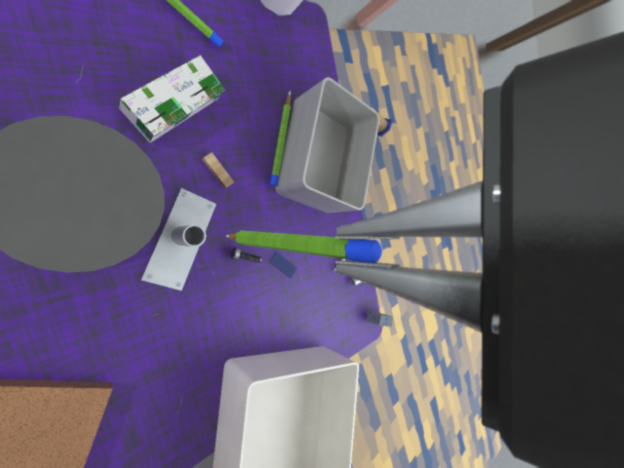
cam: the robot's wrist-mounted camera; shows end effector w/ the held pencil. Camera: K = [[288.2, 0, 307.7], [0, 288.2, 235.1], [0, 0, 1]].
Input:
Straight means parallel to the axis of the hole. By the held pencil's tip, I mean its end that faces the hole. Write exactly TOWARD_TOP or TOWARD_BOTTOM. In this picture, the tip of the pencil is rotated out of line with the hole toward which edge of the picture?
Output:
TOWARD_TOP
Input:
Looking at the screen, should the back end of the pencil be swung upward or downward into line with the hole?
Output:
upward
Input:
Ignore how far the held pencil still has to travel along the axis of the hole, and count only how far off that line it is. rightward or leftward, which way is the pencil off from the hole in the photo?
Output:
rightward
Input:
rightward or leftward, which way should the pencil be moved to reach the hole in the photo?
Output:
leftward
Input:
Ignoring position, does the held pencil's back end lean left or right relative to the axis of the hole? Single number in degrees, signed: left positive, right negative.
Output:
-7
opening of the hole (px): (194, 235)
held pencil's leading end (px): (226, 235)
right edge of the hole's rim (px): (204, 235)
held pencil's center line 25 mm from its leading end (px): (244, 237)
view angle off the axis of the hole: 14°
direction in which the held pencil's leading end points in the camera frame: [-0.67, -0.05, 0.74]
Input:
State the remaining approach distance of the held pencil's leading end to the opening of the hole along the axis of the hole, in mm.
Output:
Hard to tell when looking along the axis: probably 56 to 86 mm. A side view would help.
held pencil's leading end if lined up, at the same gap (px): (219, 235)
